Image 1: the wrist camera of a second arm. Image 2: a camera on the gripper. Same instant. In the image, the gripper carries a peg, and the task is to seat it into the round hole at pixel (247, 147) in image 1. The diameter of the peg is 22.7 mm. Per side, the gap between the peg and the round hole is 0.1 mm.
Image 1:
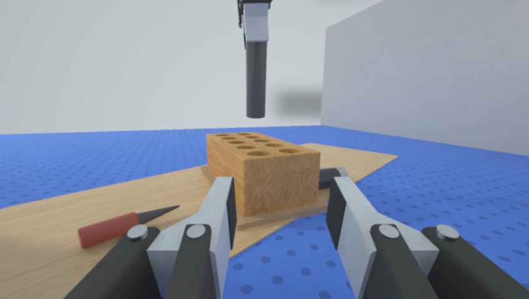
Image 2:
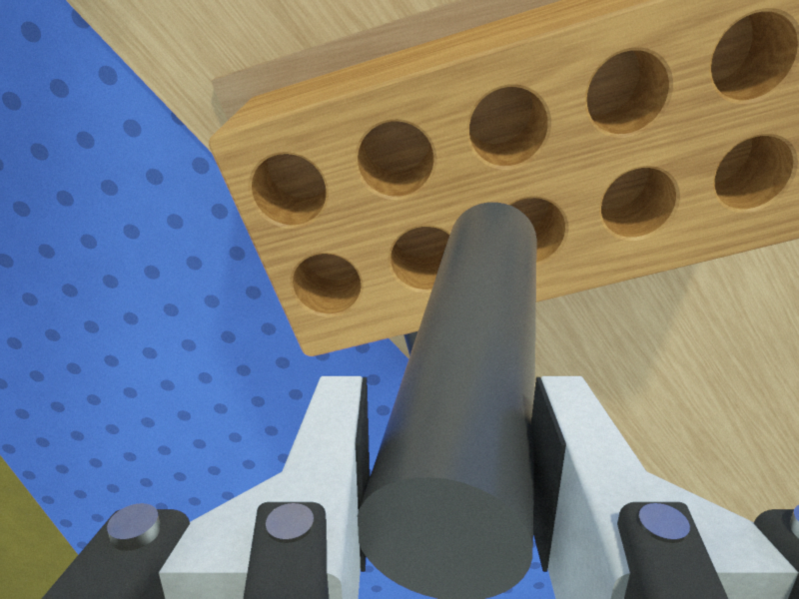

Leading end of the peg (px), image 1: x=255, y=116
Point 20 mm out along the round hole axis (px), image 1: x=247, y=128
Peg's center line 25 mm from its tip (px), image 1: x=255, y=94
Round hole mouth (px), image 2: x=395, y=160
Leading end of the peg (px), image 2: x=492, y=243
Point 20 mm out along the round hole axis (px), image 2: x=394, y=182
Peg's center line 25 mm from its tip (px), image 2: x=485, y=287
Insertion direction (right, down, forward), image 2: [0.00, -0.50, 0.86]
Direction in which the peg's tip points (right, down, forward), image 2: [0.20, -0.48, 0.85]
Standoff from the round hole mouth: 32 mm
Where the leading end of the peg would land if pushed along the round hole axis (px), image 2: x=479, y=199
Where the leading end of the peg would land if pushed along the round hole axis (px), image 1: x=255, y=142
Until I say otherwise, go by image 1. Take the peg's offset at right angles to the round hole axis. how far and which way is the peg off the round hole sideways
10 mm right
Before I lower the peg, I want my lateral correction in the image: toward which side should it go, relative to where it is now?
The left.
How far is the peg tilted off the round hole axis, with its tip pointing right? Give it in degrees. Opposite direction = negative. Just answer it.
-0.3
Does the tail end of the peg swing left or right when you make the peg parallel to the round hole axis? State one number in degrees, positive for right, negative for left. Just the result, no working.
-0.3
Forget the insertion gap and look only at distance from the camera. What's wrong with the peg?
Too far from the camera.
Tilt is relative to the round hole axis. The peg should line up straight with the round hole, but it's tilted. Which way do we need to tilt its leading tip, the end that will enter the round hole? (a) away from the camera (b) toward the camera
b
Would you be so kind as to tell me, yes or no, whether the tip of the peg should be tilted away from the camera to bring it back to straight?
No
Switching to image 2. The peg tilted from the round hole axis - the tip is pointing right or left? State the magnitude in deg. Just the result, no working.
Right, 10.9°
